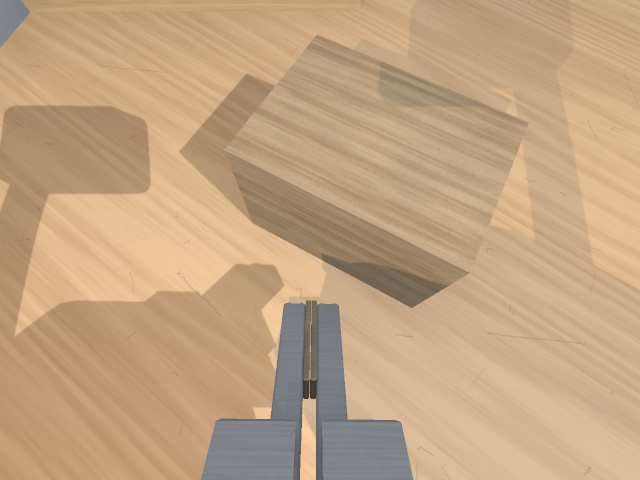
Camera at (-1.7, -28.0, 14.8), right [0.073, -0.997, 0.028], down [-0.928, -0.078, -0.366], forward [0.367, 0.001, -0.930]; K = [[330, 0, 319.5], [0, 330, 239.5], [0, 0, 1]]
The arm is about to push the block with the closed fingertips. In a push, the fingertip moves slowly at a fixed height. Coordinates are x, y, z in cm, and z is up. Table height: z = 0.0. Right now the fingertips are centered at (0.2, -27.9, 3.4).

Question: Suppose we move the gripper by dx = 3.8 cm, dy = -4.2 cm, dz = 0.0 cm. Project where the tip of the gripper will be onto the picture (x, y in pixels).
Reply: (428, 219)

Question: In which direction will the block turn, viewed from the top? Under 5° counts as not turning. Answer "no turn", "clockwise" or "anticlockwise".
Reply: anticlockwise

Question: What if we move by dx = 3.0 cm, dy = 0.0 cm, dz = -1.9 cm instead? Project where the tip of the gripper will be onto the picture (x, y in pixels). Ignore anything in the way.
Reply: (316, 246)
